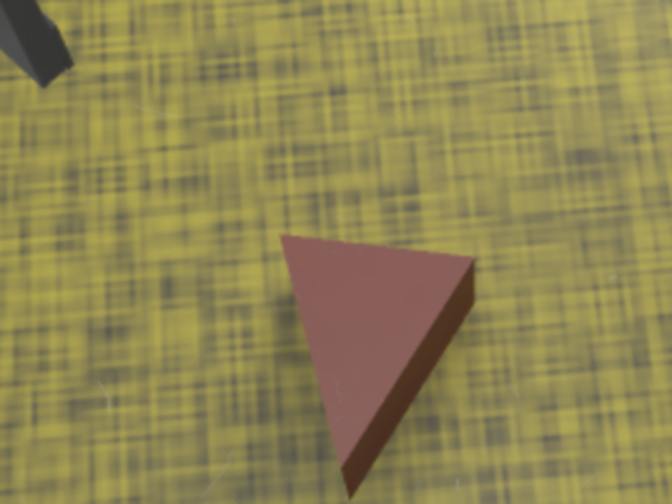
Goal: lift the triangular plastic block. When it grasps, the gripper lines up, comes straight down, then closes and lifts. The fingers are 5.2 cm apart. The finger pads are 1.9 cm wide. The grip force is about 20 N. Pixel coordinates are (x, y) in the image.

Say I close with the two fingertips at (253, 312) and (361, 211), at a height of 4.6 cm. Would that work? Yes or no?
No
